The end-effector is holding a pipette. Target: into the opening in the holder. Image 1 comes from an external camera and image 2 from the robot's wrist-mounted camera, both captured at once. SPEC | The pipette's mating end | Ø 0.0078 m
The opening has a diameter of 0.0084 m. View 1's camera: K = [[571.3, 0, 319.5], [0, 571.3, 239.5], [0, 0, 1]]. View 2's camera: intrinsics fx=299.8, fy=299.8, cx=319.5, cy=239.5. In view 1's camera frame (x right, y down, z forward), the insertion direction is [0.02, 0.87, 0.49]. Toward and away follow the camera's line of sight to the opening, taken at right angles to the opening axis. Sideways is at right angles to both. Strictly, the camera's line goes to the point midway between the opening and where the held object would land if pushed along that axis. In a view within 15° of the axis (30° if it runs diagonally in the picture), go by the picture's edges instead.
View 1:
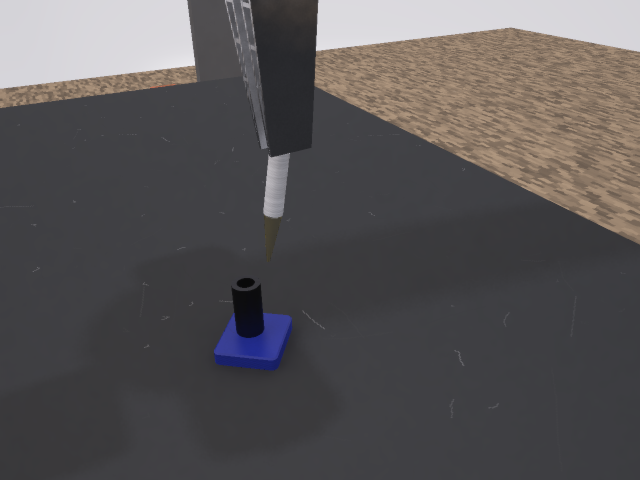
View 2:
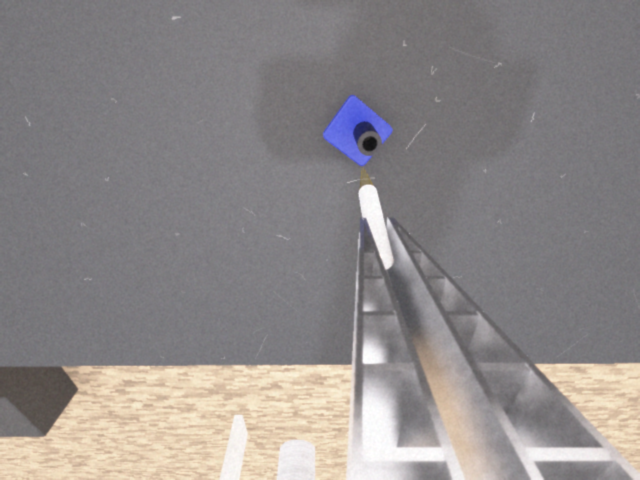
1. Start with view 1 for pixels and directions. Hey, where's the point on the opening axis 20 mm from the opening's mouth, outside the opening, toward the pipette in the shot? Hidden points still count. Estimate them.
[241, 244]

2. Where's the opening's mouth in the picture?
[245, 282]

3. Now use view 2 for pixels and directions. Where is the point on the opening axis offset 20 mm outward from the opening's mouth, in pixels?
[375, 154]

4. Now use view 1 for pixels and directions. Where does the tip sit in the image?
[268, 261]

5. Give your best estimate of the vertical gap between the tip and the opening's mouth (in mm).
11.1 mm

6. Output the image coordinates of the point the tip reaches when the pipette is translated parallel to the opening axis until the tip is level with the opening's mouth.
[269, 281]

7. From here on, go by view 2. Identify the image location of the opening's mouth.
[369, 144]

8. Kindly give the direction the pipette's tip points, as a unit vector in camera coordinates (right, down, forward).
[0.01, -0.67, 0.74]

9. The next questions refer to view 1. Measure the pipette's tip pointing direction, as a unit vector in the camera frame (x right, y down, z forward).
[-0.13, 0.90, 0.42]

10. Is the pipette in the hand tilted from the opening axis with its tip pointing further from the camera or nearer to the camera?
Nearer

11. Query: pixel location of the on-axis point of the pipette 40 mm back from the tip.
[276, 177]

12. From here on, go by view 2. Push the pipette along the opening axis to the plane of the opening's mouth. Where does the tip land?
[360, 162]

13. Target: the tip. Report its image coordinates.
[362, 168]

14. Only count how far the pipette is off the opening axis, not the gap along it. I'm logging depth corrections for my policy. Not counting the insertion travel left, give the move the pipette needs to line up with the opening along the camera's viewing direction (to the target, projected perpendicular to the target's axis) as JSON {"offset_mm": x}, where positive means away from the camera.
{"offset_mm": -7.0}

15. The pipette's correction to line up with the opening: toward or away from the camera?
Toward

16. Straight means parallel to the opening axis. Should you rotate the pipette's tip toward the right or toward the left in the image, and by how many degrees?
Toward the left, 5°

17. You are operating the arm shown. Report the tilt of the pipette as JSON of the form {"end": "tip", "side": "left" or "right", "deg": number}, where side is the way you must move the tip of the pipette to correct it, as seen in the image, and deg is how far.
{"end": "tip", "side": "left", "deg": 5}
